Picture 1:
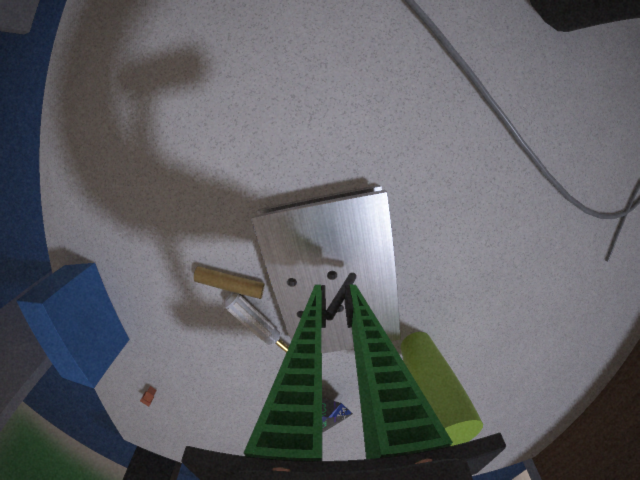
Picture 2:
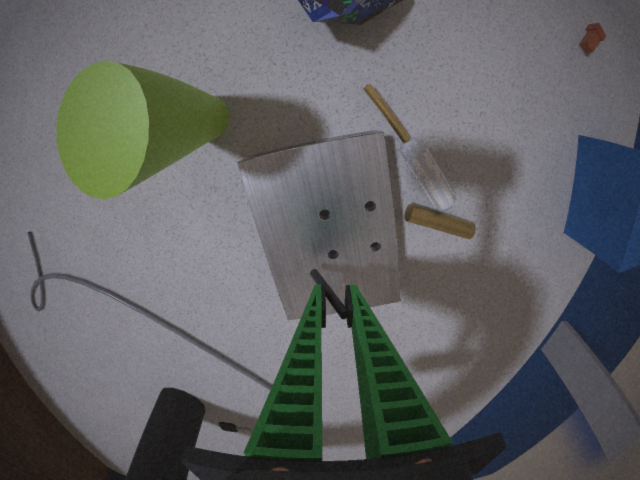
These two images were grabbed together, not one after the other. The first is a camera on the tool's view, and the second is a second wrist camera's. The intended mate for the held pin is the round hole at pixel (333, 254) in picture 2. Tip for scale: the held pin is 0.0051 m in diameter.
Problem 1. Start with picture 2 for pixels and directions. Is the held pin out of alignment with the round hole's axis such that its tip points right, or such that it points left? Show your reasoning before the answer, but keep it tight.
Tip at (314, 272)
30 mm back along its center line: (335, 301)
If it were straight, that would be at (312, 304)
The difference has a component of 22.2 px right
At about 1.99 px/mm, that's 22.2 / 1.99 = 11.2 mm
Its back end leans asin(11.2 / 30) = 22° that way, so its tip points left
Answer: Left
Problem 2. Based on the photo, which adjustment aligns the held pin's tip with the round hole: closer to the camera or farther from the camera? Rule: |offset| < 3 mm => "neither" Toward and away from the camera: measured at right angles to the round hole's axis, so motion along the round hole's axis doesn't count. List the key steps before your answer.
Picture 2: tip at (314, 272), round hole at (333, 254)
Picture 1: tip at (352, 276), round hole at (332, 275)
Let g be the gap along the axis, d the offset away from picture 2's camera, and s the offset to the right in picture 2
s ≈ -11.8 mm
In picture 2 it looks 9.5 mm out along the axis: 0.48 g + 0.88 d + 0.06 s = 9.5
In picture 1 it looks 1.5 mm out along the axis: 0.48 g - 0.87 d - 0.06 s = 1.5
Solving: g = 11.4 mm, d = 5.4 mm
Answer: Closer
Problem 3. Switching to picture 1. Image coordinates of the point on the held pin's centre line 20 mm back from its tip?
(342, 293)
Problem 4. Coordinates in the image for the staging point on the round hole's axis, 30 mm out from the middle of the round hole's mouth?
(334, 301)
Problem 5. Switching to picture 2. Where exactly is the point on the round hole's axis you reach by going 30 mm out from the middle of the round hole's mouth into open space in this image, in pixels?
(335, 282)
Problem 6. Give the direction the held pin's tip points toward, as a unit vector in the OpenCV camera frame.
[-0.37, -0.39, 0.84]
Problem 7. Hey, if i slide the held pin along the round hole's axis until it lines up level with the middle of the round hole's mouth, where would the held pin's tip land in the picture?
(314, 263)
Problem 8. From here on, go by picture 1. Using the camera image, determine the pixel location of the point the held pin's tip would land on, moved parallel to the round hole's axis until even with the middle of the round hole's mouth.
(350, 267)
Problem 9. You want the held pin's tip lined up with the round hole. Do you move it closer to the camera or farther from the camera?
Farther
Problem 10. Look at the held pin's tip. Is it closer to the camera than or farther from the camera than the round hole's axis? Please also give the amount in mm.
3.8 mm closer
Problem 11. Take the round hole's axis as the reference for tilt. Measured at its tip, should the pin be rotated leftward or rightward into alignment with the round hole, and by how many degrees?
Leftward, 22°
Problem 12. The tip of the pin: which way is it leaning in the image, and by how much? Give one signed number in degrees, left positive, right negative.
-22°
